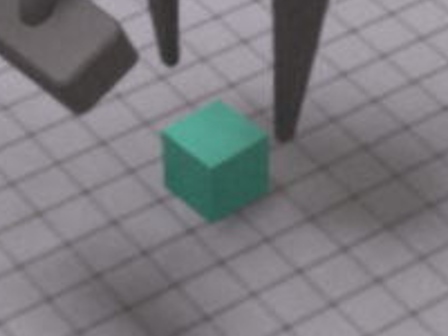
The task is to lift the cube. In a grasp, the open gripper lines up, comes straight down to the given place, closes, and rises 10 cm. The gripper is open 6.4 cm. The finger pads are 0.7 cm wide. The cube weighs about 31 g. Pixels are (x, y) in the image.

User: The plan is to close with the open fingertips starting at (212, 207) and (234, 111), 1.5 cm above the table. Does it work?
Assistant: Yes
